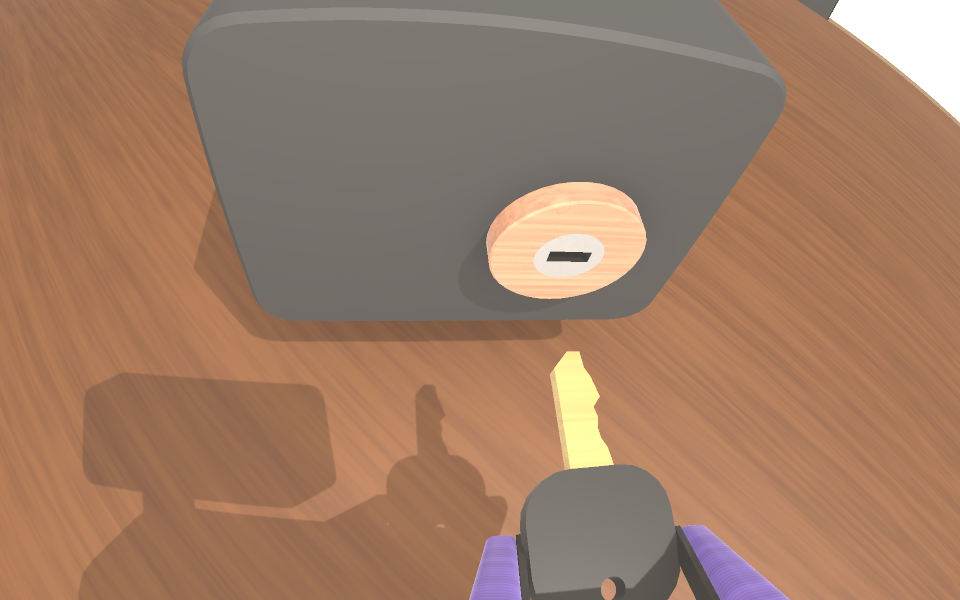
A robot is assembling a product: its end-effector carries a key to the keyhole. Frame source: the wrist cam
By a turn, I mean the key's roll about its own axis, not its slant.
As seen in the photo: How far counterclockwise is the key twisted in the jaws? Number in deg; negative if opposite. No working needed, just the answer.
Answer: -10.4
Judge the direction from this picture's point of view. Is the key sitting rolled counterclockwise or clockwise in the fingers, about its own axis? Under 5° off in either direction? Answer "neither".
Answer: clockwise
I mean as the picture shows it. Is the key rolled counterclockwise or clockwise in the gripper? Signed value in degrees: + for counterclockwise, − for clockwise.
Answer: -10.4
